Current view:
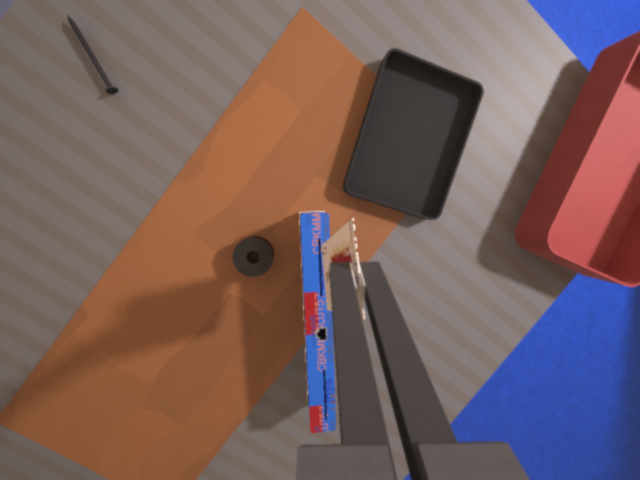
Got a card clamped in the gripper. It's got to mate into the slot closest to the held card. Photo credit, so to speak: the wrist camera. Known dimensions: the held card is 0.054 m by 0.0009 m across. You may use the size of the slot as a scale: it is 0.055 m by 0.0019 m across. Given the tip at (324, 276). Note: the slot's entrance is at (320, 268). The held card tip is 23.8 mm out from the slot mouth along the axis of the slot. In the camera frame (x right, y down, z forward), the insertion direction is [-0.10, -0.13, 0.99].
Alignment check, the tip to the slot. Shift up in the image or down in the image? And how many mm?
2 mm up
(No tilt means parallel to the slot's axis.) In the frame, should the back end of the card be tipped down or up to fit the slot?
down
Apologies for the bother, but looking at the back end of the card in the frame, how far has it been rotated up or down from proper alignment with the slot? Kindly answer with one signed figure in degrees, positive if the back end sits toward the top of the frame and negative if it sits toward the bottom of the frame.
+18°
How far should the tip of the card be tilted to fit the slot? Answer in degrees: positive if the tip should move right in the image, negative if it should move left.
+6°
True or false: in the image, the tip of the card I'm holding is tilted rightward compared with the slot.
False
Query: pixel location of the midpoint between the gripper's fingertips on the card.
(353, 268)
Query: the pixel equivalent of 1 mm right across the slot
1.1
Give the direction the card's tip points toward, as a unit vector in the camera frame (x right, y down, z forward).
[-0.19, 0.19, 0.96]
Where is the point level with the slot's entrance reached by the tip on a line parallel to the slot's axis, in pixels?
(321, 270)
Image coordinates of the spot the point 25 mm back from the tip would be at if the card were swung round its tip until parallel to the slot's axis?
(328, 285)
